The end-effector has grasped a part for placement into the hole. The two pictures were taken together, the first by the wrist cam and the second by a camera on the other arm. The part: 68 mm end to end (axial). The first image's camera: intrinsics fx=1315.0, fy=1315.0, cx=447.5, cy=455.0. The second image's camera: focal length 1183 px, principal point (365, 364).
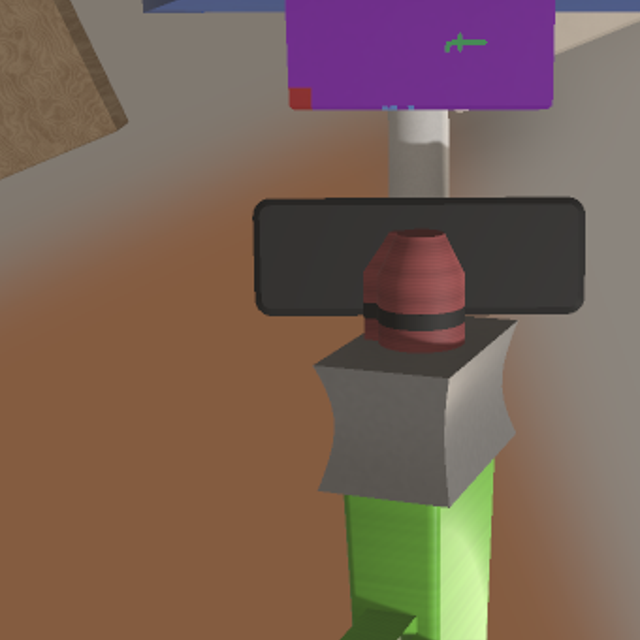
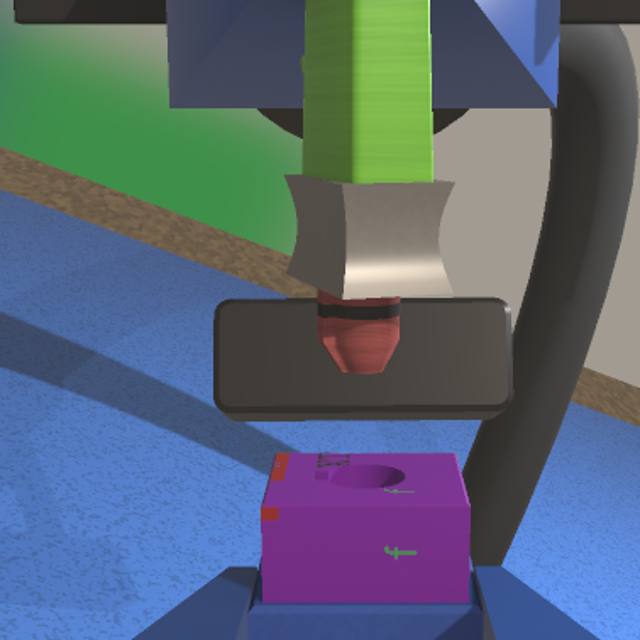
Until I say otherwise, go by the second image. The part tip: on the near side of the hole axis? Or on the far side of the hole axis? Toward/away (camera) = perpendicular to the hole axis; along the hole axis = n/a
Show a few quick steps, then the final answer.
Tip at (364, 370), hole at (365, 476)
Gap along the axis ≈ 11.6 mm
Pushed straight in, it lands at (364, 463)
Its miss has a component of 12.5 px to the far side
Scale that way ≈ 2.48 px/mm
Offset = 12.5 / 2.48 = 5.0 mm
So: Far side
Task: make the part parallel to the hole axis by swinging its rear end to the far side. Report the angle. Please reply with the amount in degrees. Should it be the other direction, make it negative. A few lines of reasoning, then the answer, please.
If it were straight, the part would be seen about 78° from end-on
It's seen about 78° from end-on
Its rear end leans 78 - 78 = 0°
So: 0
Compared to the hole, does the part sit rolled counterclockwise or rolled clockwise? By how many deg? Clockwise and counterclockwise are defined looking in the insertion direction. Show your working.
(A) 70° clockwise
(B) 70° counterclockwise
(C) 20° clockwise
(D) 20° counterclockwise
Across its tip, its midline runs from (344, 371) to (384, 368)
Matched to the hole, that would run from (343, 370) to (386, 370)
So it's rolled about 20° counterclockwise
So: D
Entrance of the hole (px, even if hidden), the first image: (420, 100)
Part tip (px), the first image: (420, 233)
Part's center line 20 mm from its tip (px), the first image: (422, 436)
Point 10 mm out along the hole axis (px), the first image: (421, 207)
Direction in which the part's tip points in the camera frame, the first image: [0.00, -0.94, -0.34]
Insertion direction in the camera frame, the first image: [0.00, -0.94, -0.34]
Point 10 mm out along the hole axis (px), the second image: (365, 392)
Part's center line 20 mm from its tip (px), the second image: (364, 200)
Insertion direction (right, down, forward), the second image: [0.00, 0.98, 0.21]
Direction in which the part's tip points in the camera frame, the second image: [0.00, 0.98, 0.21]
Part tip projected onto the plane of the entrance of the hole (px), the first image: (419, 105)
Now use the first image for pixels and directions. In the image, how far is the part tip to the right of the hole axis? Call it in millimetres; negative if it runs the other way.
-0.1
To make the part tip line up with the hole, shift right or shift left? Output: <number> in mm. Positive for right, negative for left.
0.1
